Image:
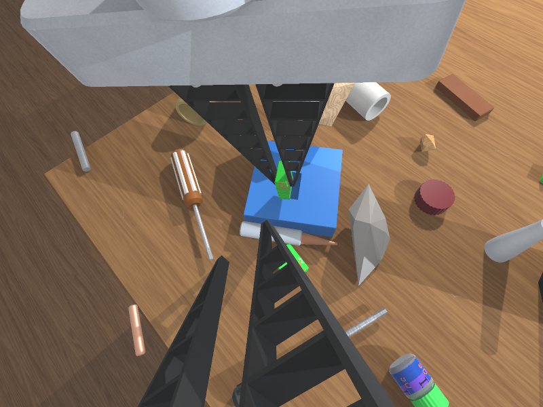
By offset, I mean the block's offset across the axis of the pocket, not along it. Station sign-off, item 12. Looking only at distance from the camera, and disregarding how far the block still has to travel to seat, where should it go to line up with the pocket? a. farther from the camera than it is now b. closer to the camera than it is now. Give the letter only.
a
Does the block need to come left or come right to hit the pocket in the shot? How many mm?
Right, 3.4 mm
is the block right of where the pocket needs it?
no
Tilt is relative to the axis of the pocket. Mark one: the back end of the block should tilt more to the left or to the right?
right
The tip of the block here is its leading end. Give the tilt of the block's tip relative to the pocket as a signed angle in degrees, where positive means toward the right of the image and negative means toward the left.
+8°
